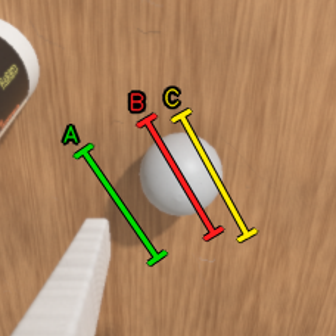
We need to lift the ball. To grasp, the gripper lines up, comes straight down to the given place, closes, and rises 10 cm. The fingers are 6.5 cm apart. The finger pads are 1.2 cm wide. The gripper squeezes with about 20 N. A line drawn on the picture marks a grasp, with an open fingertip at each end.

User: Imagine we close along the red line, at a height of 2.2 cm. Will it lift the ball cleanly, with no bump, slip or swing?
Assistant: Yes
